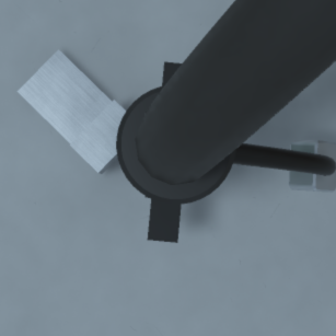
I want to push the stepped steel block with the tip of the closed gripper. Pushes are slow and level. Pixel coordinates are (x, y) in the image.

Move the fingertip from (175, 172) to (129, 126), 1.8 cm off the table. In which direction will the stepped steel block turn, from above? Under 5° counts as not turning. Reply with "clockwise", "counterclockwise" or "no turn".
counterclockwise
